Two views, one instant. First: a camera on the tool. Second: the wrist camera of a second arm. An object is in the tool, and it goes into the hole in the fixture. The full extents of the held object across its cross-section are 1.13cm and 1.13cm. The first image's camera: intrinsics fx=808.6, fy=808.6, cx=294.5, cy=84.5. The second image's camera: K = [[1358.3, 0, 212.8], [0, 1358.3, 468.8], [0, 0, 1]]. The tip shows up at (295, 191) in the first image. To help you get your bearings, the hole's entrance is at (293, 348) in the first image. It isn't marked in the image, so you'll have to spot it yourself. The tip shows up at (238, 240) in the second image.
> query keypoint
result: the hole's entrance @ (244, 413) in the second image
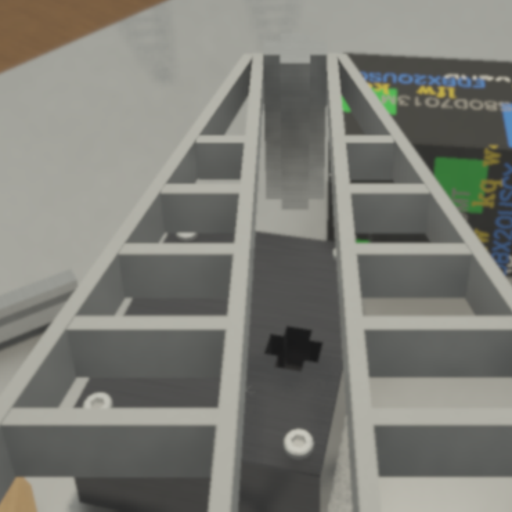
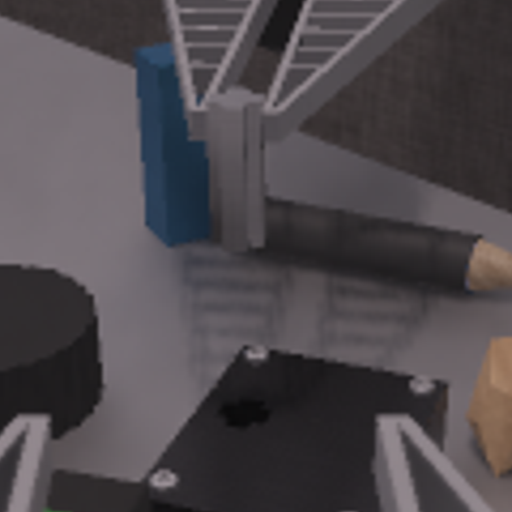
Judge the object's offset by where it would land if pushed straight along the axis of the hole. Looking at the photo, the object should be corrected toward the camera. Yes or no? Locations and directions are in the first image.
No
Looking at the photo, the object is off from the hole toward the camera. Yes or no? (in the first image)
Yes
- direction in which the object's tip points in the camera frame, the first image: [0.00, 0.86, 0.51]
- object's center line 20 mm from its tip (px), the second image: (236, 153)
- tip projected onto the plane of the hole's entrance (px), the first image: (296, 351)
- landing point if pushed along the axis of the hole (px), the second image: (242, 411)
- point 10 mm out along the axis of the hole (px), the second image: (243, 377)
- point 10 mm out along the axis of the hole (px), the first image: (293, 315)
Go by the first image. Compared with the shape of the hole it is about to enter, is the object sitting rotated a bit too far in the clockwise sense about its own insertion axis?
No
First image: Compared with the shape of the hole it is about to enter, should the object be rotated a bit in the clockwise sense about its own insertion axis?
Yes
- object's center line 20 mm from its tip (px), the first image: (295, 105)
